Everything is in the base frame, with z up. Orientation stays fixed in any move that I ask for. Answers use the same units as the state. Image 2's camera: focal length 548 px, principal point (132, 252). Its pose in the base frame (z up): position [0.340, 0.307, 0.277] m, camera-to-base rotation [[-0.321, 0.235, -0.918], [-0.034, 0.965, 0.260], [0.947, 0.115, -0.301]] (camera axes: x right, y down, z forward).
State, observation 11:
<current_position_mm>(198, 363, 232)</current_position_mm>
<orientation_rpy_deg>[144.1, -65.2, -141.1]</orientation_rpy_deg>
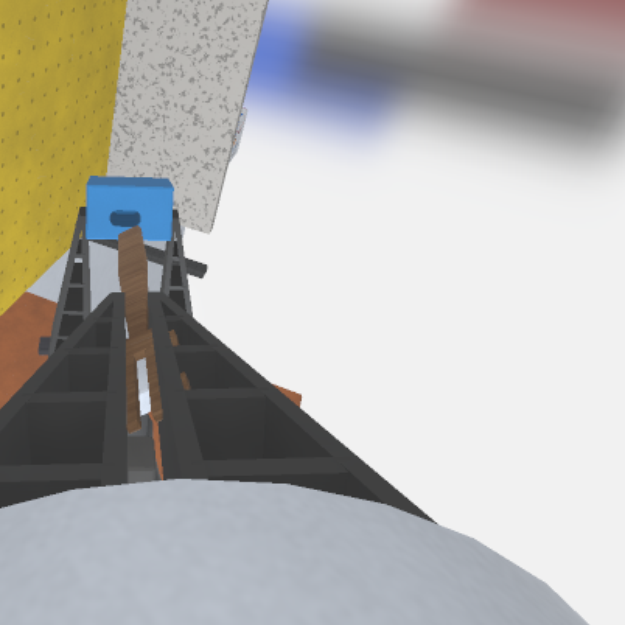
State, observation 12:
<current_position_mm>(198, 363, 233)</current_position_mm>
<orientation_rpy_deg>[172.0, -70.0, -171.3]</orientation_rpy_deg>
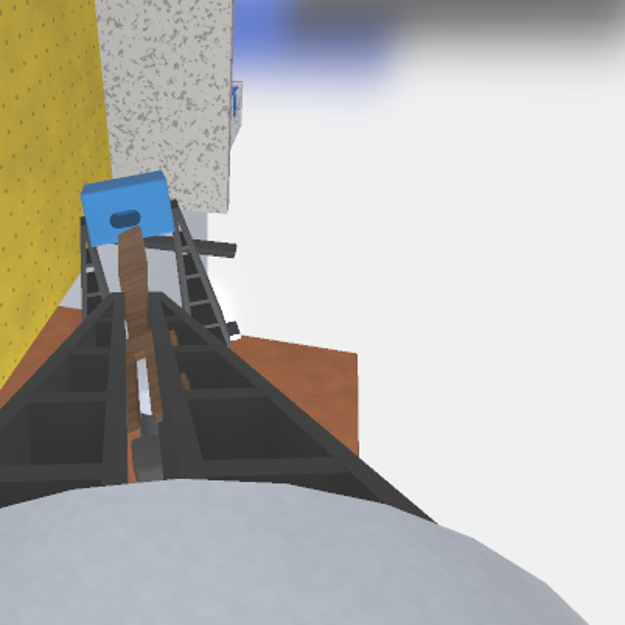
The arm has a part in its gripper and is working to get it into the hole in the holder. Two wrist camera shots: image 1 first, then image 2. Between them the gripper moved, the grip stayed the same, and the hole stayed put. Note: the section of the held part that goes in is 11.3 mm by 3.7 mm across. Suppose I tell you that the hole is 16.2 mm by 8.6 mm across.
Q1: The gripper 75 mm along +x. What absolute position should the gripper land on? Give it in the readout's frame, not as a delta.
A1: (273, 363, 233)
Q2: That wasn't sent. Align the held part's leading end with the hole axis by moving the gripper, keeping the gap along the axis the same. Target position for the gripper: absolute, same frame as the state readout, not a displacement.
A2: (199, 363, 231)
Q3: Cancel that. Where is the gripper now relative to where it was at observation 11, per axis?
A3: (0, 0, 1)
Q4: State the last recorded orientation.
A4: [172.0, -70.0, -171.3]
